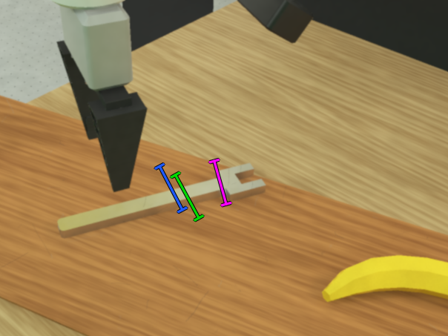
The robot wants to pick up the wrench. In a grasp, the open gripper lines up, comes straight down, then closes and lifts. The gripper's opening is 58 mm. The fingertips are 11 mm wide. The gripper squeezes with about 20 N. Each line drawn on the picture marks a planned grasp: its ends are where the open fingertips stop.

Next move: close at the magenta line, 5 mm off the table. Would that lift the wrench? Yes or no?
Yes
